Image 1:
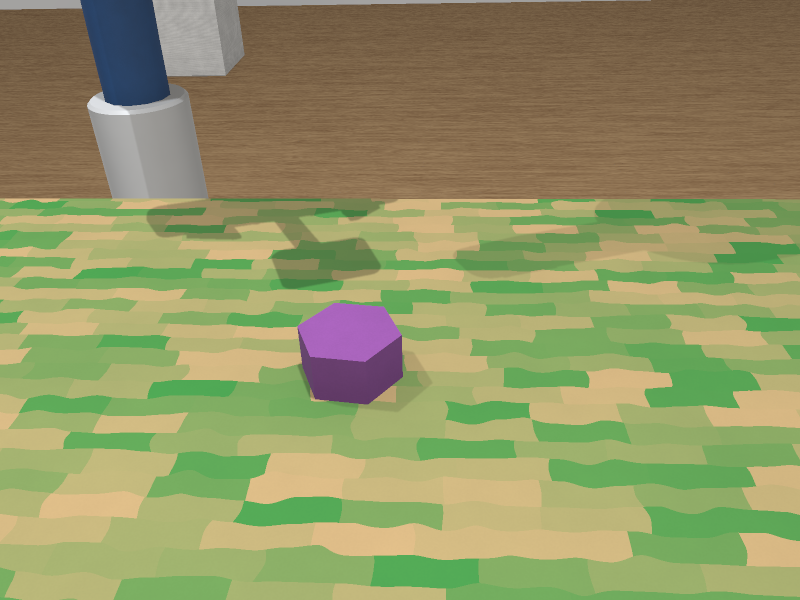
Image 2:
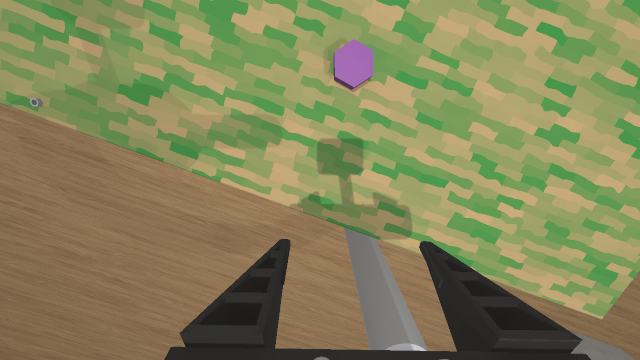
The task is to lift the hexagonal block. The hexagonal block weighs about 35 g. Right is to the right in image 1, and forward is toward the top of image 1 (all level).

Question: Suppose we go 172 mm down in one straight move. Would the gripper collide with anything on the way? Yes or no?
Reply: No
